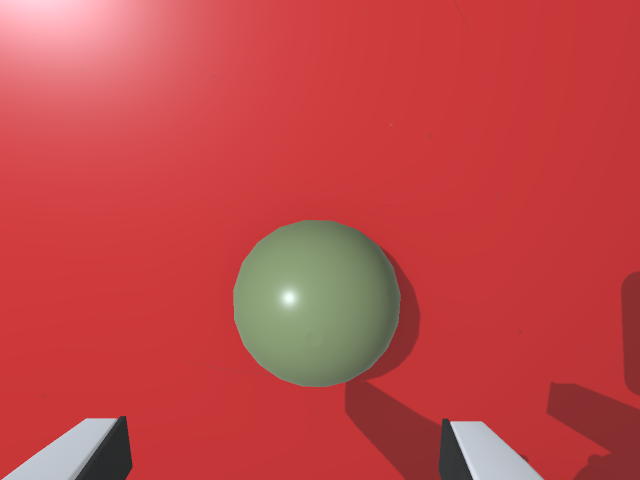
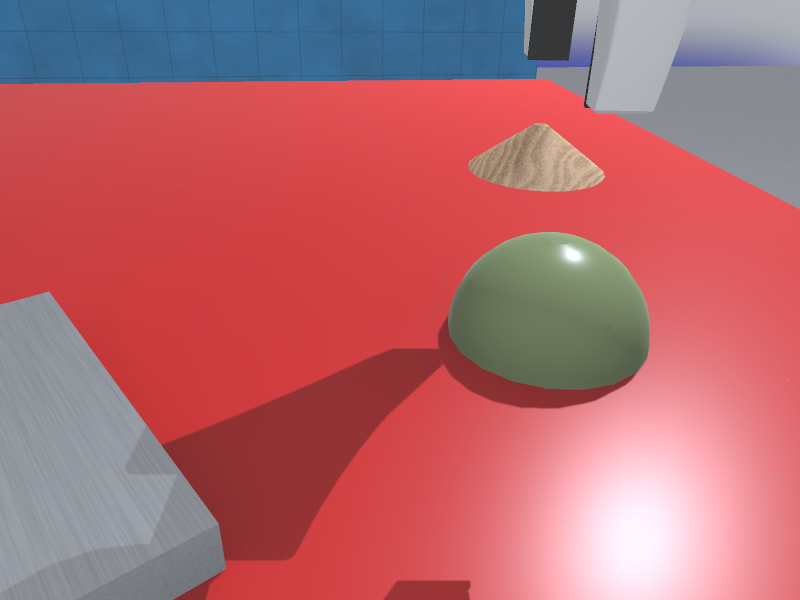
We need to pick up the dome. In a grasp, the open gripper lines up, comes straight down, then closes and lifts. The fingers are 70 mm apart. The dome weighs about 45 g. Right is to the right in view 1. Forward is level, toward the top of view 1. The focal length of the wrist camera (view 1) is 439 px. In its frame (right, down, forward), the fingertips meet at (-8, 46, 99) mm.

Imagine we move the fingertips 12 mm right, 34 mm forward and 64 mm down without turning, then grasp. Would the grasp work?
No.
